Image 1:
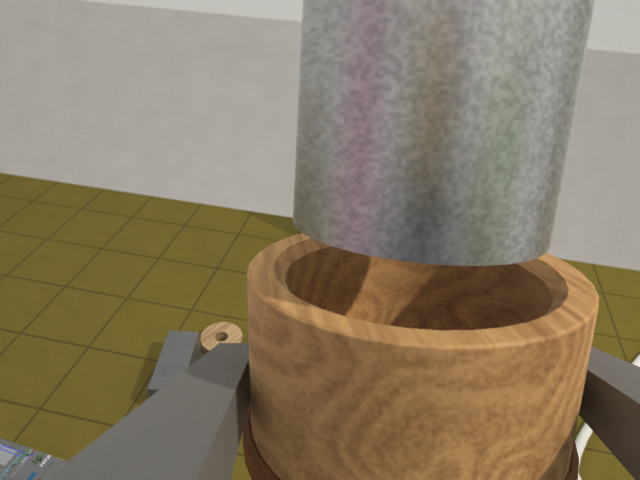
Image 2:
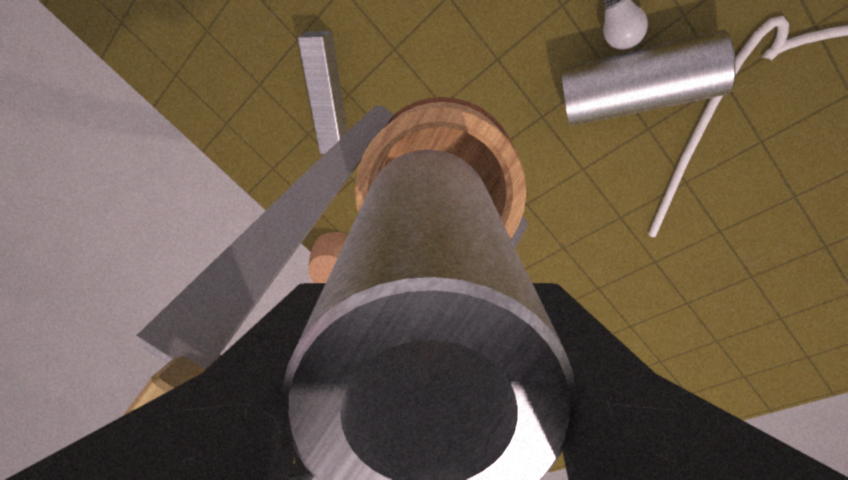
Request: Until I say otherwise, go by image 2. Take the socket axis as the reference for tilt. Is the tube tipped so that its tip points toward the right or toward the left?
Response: Its tip points toward the left.
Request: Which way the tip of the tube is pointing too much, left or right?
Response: It points too much to the left.
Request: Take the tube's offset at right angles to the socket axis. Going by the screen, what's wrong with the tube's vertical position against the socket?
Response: It's low
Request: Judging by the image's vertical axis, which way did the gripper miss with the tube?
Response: Down
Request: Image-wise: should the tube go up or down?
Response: Up
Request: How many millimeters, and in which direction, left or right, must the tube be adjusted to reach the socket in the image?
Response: 3.6 mm, right
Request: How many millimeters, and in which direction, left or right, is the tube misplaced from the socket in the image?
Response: 3.6 mm, left
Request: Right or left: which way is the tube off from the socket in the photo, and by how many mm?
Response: Left, 3.6 mm
